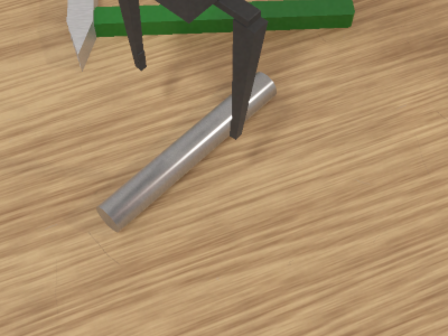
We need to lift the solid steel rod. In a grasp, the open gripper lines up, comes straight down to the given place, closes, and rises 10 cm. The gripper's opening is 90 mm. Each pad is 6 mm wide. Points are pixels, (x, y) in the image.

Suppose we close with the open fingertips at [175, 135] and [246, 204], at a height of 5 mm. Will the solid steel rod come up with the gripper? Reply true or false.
true
